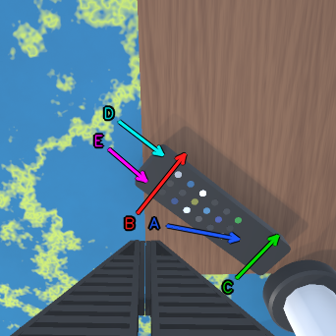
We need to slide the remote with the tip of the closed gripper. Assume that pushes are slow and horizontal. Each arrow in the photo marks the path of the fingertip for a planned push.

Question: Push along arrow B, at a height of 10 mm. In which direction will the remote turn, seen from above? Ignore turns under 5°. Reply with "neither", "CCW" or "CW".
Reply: CW
